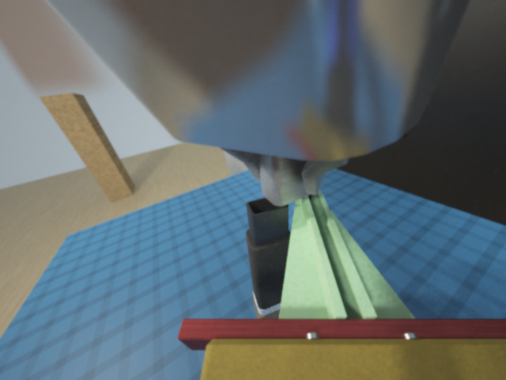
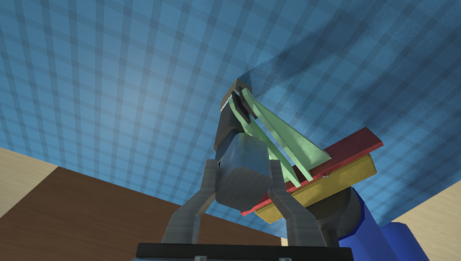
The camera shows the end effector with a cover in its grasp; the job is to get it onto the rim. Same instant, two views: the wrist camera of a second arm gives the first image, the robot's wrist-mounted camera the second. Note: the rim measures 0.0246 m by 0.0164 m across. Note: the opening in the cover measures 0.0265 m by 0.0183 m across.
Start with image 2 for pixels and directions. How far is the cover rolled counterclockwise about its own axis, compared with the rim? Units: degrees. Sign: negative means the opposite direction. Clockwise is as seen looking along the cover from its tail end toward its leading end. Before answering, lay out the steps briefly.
Across its leading end, its midline runs from (227, 148) to (258, 160)
Matched to the rim, that would run from (229, 146) to (257, 162)
So it's rolled about 9° counterclockwise
So: 9

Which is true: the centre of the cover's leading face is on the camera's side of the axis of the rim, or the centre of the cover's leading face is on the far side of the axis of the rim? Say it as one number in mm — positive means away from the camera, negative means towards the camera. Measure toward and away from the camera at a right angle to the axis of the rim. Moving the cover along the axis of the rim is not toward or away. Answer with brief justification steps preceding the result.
Image 2: leading end at (243, 154), rim at (230, 163)
Image 1: leading end at (287, 192), rim at (266, 204)
Let g be the gap along the axis, d the offset away from image 2's camera, and s the offset to the right in image 2
s ≈ 8.2 mm
In image 2 it looks -6.5 mm out along the axis: 0.64 g + 0.77 d - 0.03 s = -6.5
In image 1 it looks 7.0 mm out along the axis: 0.83 g - 0.44 d - 0.34 s = 7.0
Solving: g = 5.2 mm, d = -12.4 mm
So: -12.4

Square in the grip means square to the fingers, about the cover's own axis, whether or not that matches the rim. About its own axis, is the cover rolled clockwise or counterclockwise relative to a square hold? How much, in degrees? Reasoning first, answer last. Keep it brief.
Across its leading end, its midline runs from (227, 148) to (258, 160)
Square in the fingers, that would run from (226, 154) to (260, 154)
So it's rolled about 27° clockwise
So: clockwise, 27 degrees

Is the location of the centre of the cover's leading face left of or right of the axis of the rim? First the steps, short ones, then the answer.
Leading end at (243, 154), rim at (230, 163)
Gap along the axis ≈ 5.3 mm
Pushed straight on, it lands at (243, 149)
Its miss has a component of 12.0 px right
Scale that way ≈ 1.47 px/mm
Offset = 12.0 / 1.47 = 8.2 mm
So: right

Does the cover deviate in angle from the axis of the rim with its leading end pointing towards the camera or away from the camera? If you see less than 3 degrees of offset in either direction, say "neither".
neither
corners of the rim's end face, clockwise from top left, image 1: (245, 202), (279, 194), (290, 206), (251, 216)
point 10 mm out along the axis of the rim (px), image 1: (266, 190)
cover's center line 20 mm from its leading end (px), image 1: (287, 163)
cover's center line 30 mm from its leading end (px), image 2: (242, 190)
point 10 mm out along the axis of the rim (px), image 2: (230, 173)
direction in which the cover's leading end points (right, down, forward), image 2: [0.05, -0.54, 0.84]
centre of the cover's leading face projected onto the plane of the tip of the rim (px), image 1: (287, 199)
